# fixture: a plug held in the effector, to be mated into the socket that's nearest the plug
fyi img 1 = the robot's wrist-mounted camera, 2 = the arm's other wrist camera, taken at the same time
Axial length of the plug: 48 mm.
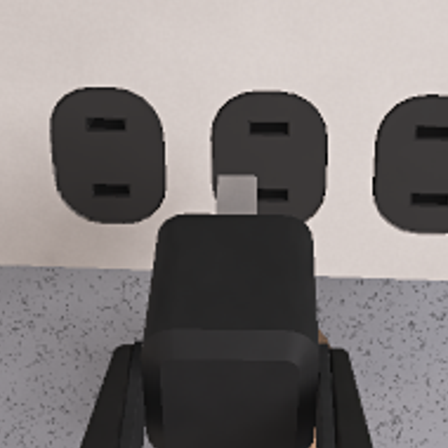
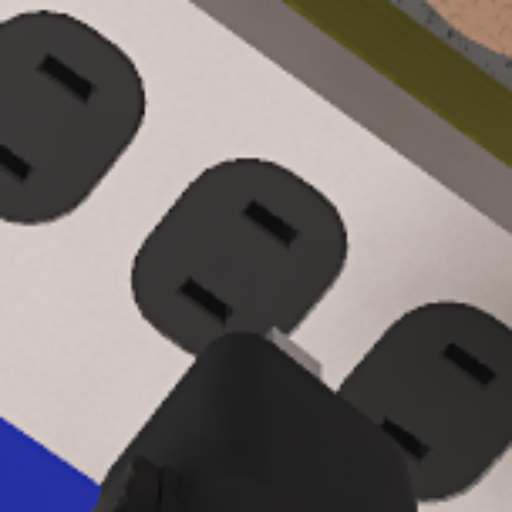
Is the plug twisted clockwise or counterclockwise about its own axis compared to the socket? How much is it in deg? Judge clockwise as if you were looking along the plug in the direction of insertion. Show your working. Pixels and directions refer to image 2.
Across its tip, its midline runs from (231, 377) to (278, 415)
Matched to the socket, that would run from (230, 378) to (279, 414)
So it's rolled about 1° clockwise
=> 1 degree clockwise
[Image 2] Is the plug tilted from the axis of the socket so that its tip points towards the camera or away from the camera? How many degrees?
10 degrees away
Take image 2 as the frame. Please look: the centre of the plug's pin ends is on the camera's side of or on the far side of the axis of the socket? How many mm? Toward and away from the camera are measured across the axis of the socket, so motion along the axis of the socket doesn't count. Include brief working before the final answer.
Image 2: tip at (254, 396), socket at (238, 263)
Image 1: tip at (237, 212), socket at (268, 162)
Let g be the gap along the axis, d the offset away from image 2's camera, and s the offset to the right in image 2
s ≈ 2.9 mm
In image 2 it looks 12.9 mm out along the axis: 0.5 g + 0.87 d - 0.01 s = 12.9
In image 1 it looks 9.0 mm out along the axis: 0.36 g - 0.67 d + 0.65 s = 9.0
Solving: g = 22.9 mm, d = 1.7 mm
=> 1.7 mm to the far side
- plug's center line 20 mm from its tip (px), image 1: (235, 284)
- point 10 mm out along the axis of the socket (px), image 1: (264, 183)
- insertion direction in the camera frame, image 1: [0.08, -0.53, 0.84]
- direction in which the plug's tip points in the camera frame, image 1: [0.01, -0.66, 0.75]
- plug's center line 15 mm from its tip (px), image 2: (254, 467)
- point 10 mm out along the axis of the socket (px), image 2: (234, 310)
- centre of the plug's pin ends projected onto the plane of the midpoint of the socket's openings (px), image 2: (261, 278)
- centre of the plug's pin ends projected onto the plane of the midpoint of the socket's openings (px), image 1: (250, 162)
